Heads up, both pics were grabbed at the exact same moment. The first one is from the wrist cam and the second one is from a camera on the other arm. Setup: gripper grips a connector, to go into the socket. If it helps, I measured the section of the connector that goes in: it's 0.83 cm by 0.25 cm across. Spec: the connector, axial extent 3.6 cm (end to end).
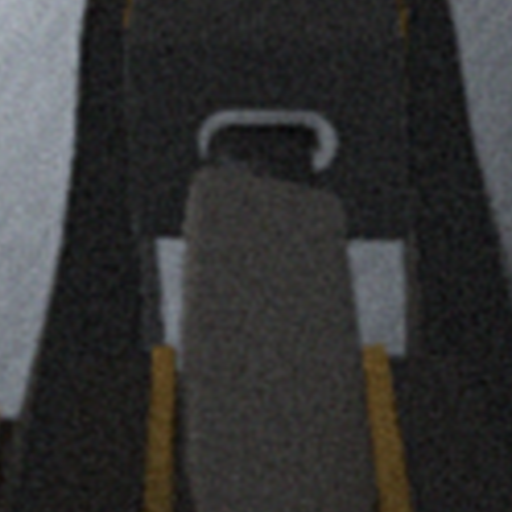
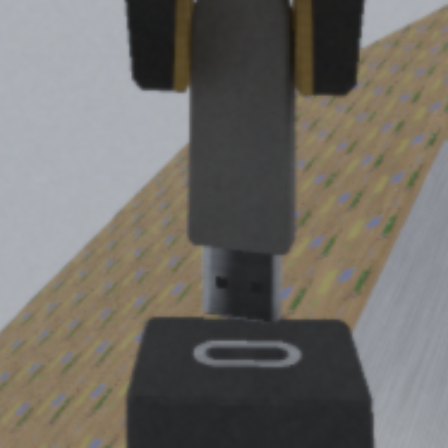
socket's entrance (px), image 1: (267, 141)
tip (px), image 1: (260, 148)
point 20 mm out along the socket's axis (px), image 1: (269, 348)
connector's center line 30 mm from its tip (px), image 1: (277, 505)
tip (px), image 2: (241, 315)
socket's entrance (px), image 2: (247, 353)
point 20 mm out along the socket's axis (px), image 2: (242, 147)
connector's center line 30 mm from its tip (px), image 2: (243, 19)
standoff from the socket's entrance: 3.0 mm
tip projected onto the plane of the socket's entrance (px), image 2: (241, 346)
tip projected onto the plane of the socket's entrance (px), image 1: (260, 123)
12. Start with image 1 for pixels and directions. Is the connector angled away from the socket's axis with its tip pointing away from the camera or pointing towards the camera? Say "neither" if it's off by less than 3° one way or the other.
neither
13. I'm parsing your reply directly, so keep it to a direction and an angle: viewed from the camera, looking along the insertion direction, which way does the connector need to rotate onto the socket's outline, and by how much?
counterclockwise 13°
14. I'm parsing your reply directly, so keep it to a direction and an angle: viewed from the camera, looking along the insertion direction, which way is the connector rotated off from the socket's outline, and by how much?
clockwise 13°
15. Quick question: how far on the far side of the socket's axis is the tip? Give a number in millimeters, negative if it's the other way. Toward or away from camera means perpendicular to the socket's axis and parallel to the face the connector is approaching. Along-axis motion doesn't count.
-1.4
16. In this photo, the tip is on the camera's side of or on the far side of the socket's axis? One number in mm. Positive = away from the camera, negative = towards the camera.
-1.4
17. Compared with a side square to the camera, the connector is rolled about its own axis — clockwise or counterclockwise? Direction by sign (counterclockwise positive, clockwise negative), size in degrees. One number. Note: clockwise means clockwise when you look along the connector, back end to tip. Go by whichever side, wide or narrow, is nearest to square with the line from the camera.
-13
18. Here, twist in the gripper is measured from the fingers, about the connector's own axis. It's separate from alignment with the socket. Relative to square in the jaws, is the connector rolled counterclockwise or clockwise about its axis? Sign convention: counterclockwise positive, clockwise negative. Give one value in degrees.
-13
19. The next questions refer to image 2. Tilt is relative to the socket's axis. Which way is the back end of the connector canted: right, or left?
It's canted right.
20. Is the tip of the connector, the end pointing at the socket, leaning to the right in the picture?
No
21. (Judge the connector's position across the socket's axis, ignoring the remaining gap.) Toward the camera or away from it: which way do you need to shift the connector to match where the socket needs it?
Toward
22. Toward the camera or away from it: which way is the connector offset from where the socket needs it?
Away
